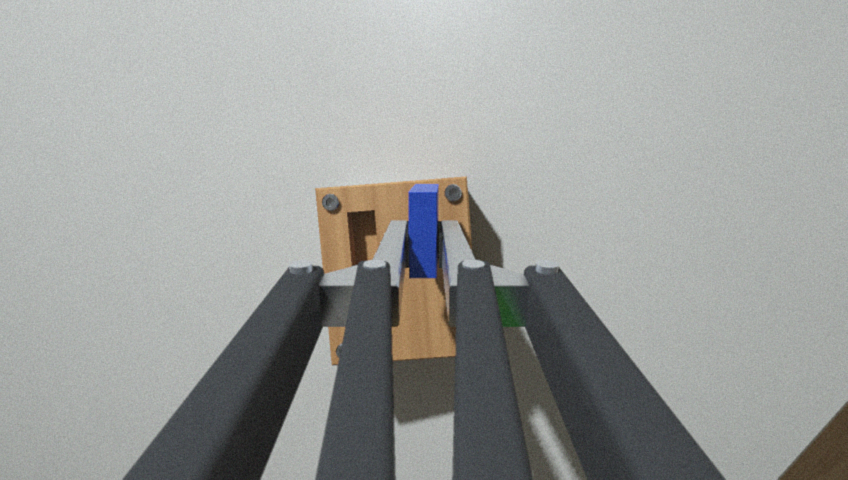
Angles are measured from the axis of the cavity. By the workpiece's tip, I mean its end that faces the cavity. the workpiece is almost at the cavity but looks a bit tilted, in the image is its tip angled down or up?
its tip is angled up.

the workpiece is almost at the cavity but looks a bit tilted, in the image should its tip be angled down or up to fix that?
its tip should be angled down.

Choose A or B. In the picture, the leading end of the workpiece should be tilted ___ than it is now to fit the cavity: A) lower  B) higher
A

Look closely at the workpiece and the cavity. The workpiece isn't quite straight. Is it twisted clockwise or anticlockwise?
clockwise

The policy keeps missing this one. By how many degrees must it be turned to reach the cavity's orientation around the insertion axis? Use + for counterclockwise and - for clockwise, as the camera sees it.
5°

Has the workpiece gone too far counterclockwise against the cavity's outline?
No

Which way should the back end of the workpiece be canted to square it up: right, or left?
It should be canted right.

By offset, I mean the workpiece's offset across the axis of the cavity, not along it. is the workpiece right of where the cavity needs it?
yes

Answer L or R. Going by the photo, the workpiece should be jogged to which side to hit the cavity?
L

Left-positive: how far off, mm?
-22.9 mm

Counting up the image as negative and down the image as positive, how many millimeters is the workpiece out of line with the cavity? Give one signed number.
-10.3 mm

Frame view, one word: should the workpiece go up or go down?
down

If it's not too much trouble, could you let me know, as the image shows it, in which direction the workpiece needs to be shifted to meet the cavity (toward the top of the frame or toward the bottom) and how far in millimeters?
Toward the bottom of the frame, 10.3 mm
